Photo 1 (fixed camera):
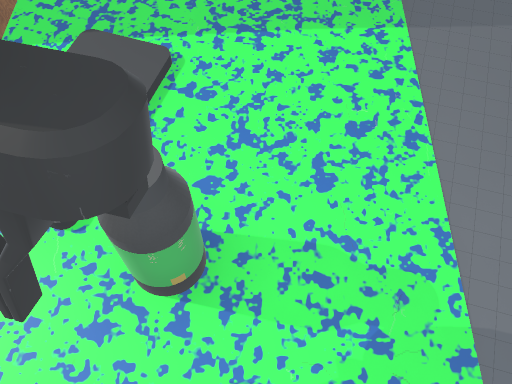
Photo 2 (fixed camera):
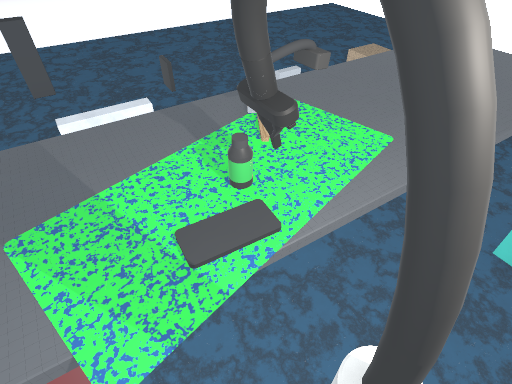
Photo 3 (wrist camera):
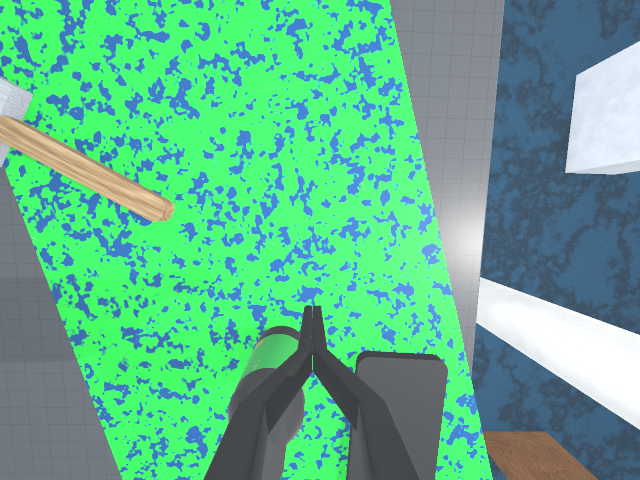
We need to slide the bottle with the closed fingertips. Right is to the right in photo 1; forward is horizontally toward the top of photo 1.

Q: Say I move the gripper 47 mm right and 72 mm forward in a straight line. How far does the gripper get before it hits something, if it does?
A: About 37 mm
